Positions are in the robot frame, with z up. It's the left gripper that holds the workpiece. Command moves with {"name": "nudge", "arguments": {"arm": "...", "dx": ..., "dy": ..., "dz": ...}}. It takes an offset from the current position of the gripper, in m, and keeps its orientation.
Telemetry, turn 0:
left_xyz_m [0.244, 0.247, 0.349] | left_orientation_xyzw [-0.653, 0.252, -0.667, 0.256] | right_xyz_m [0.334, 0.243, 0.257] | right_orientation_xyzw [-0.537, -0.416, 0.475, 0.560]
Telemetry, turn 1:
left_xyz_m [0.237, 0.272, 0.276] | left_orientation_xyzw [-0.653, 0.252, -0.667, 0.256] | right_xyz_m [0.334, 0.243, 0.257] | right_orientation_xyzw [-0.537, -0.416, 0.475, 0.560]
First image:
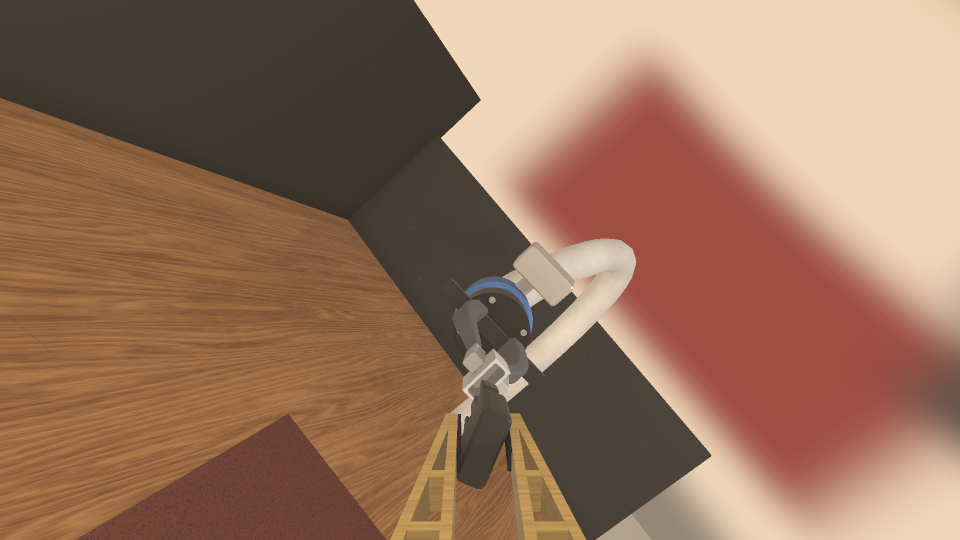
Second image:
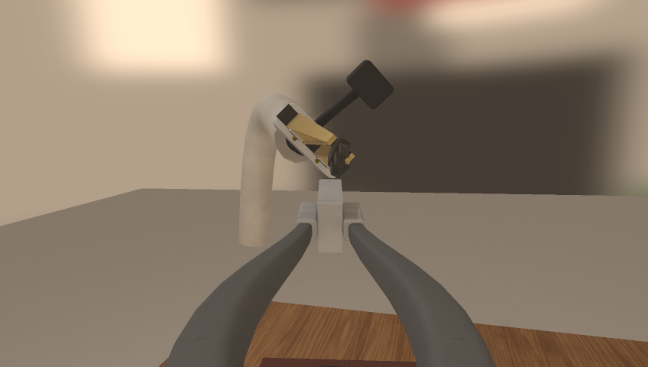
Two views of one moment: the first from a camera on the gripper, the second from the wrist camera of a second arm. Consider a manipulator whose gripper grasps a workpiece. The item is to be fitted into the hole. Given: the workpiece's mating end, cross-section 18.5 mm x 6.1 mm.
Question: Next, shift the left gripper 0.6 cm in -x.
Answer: {"name": "nudge", "arguments": {"arm": "left", "dx": -0.006, "dy": 0.000, "dz": 0.000}}
